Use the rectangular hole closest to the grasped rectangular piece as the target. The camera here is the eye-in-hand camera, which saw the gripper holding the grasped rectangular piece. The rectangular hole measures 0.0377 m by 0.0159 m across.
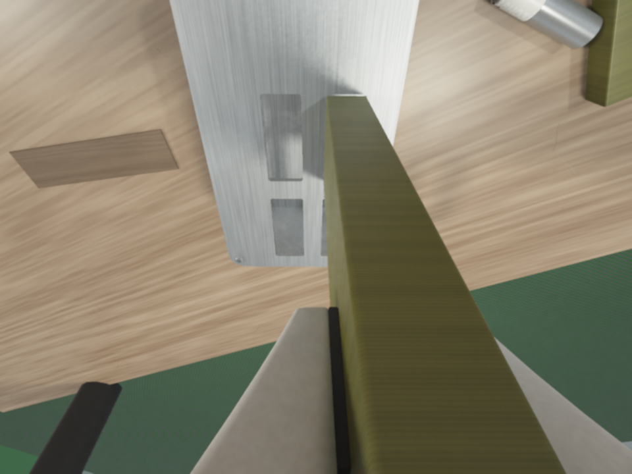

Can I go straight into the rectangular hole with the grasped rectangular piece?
Yes. It's lined up and straight, so slide it straight in.
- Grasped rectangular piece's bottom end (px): (343, 143)
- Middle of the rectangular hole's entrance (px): (343, 142)
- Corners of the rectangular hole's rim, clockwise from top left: (325, 94), (367, 94), (357, 181), (323, 181)
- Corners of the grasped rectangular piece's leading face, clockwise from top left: (326, 95), (367, 96), (357, 183), (323, 183)
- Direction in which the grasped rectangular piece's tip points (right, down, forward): [0.00, -0.62, 0.78]
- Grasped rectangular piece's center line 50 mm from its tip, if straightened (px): (356, 210)
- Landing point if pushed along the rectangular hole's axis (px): (342, 142)
